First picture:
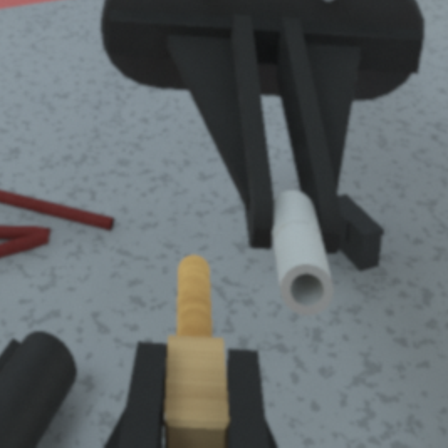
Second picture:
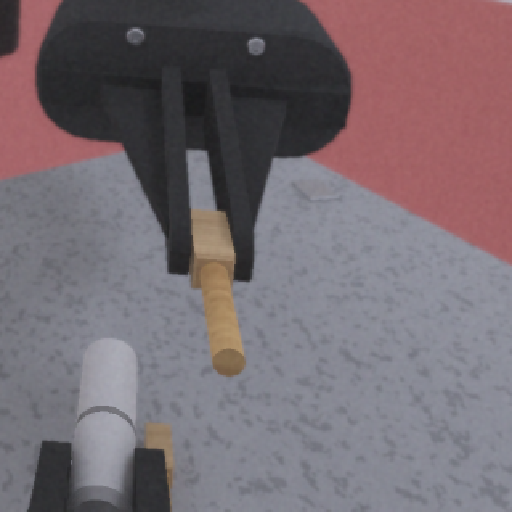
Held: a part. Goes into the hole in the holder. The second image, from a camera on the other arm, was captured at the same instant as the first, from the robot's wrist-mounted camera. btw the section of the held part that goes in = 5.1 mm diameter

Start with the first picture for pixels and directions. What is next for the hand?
Swing the part's back end 2 deg left, pivoting on its tip. Move the part 17.9 mm right and 4.0 mm to the far side. Then push it straight in.
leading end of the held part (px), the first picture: [193, 270]
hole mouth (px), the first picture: [306, 289]
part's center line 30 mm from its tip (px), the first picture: [195, 426]
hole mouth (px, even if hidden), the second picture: [110, 361]
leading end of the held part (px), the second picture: [228, 362]
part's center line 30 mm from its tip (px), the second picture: [207, 237]
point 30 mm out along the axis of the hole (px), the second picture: [120, 237]
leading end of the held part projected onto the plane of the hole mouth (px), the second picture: [229, 364]
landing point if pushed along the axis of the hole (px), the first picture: [193, 269]
